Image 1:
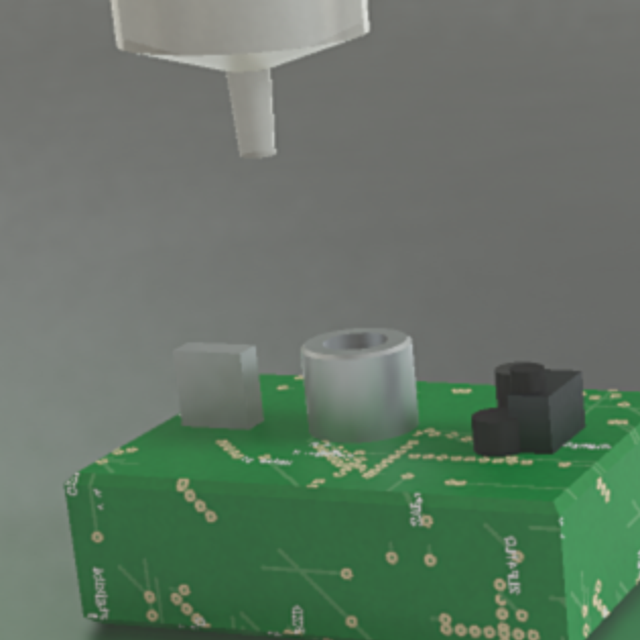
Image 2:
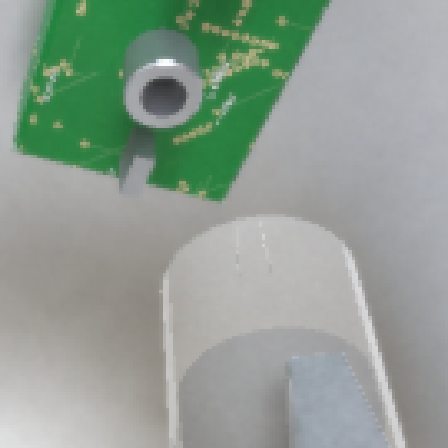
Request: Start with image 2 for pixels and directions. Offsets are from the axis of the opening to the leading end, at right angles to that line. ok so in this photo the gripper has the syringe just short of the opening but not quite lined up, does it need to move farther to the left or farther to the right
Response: farther to the left

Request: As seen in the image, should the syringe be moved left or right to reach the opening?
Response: Left

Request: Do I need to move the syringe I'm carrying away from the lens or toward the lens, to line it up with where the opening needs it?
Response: I need to move it toward the lens.

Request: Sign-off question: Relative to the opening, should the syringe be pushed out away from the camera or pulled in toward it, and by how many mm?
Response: In toward the camera, 7.5 mm

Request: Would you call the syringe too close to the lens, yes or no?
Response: No
